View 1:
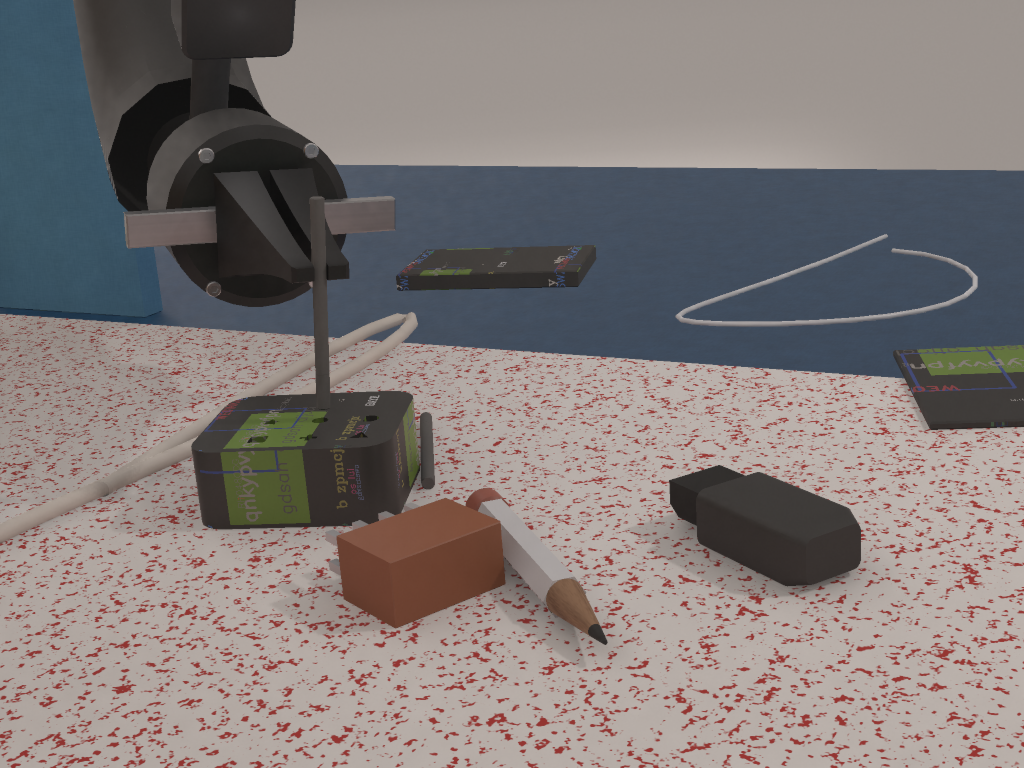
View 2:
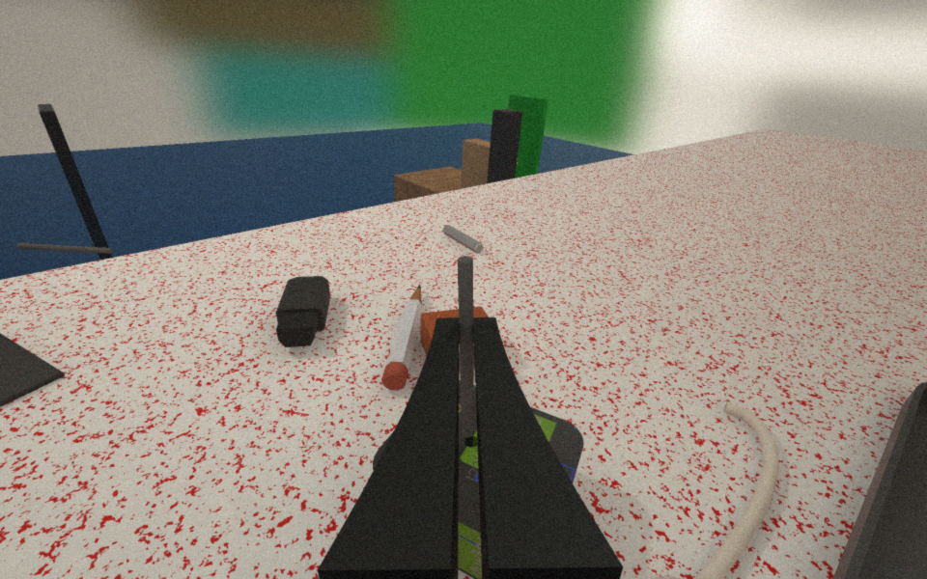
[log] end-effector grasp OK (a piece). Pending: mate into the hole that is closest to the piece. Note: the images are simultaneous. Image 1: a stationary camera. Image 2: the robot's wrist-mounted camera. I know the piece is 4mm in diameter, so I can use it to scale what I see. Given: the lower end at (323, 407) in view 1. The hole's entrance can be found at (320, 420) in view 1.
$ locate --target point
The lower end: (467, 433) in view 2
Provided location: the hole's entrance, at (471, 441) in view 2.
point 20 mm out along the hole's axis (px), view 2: (475, 396)

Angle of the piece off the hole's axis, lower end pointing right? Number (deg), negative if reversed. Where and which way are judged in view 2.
4

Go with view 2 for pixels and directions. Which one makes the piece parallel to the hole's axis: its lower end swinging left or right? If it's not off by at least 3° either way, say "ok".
left
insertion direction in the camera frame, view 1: [0.07, 0.95, 0.30]

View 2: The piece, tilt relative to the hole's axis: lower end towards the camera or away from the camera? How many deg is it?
towards, 2°

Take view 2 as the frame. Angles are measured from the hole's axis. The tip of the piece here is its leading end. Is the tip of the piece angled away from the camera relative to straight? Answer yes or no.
no
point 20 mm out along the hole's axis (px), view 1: (312, 354)
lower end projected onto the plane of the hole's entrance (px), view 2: (467, 440)
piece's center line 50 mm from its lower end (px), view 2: (465, 297)
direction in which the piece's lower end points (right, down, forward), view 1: [-0.01, 0.95, 0.30]
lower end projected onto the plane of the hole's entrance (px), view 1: (324, 419)

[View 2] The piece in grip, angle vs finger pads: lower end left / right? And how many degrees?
0°

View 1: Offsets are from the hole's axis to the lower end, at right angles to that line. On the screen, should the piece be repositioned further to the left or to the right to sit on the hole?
It should be repositioned further to the left.

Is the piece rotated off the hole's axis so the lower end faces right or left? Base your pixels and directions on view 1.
left

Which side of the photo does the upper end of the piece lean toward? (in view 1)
The right.
